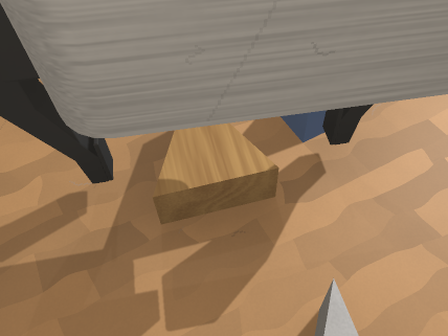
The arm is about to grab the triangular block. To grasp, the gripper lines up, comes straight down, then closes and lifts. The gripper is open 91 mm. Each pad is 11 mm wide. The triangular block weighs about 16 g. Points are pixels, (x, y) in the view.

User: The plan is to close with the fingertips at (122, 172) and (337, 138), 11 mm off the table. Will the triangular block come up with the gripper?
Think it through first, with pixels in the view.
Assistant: Way in: clear.
The fingers overlap it by 10 mm from their tips.
Width at the pads: 35 mm
Once gripped, the pads press on it about 25° from head-on.
Weight: about 16 g
Center of mass: (208, 161), 1 mm horizontally from the middle of where it's gripped
The pads can hold that.
Answer: Yes.
